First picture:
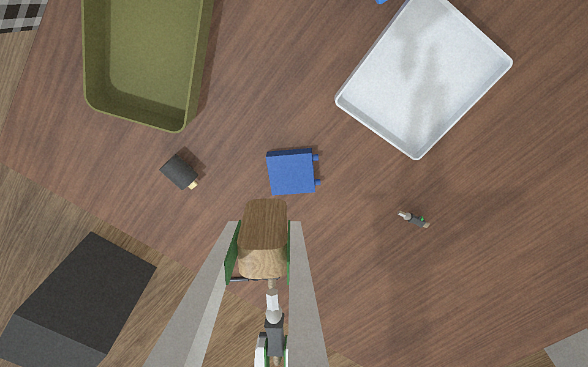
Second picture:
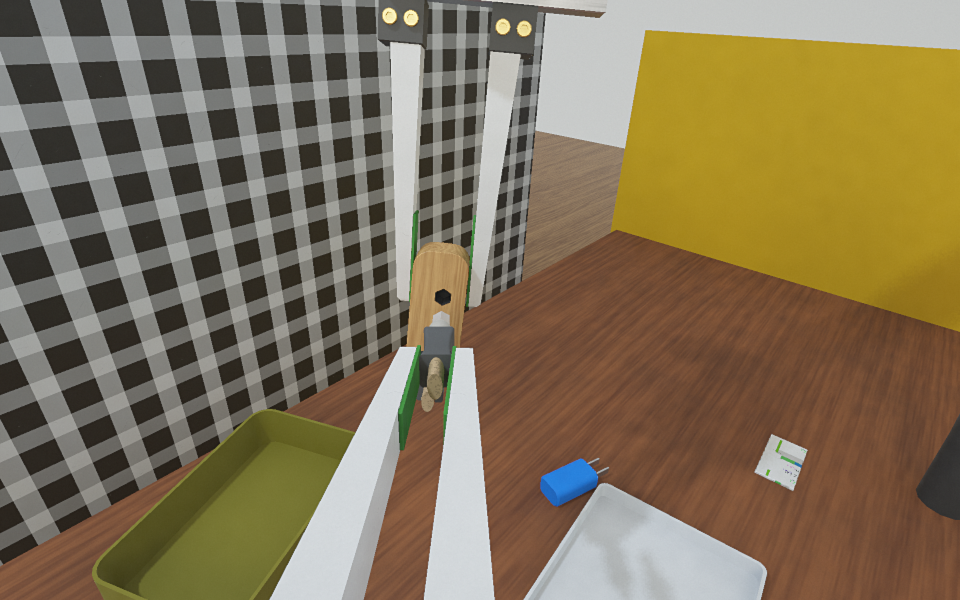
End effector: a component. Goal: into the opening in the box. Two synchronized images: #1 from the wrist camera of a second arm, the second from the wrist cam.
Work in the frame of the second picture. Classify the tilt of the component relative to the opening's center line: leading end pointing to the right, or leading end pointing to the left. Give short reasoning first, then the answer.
Leading end at (441, 319)
50 mm back along its center line: (435, 384)
If it were straight, that would be at (428, 384)
The difference has a component of 6.9 px to the right
At about 3.33 px/mm, that's 6.9 / 3.33 = 2.1 mm
Its rear end leans asin(2.1 / 50) = 2° that way, so its leading end points to the left
=> Left
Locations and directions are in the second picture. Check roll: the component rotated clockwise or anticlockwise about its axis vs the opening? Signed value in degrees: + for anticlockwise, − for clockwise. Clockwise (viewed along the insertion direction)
6
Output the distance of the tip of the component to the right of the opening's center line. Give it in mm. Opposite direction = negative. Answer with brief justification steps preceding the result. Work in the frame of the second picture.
Leading end at (441, 319), opening at (442, 297)
Gap along the axis ≈ 24.3 mm
Pushed straight in, it lands at (446, 297)
Its miss has a component of 3.1 px to the right
Scale that way ≈ 2.31 px/mm
Offset = 3.1 / 2.31 = 1.3 mm
=> 1.3
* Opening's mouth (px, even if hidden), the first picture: (268, 254)
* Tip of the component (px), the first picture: (272, 291)
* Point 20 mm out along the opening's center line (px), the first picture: (269, 285)
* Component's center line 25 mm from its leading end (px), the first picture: (275, 326)
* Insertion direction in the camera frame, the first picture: [0.00, -0.93, -0.36]
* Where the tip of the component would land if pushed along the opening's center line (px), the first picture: (271, 254)
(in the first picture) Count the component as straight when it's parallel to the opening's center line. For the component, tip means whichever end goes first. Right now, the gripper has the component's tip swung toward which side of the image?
Left
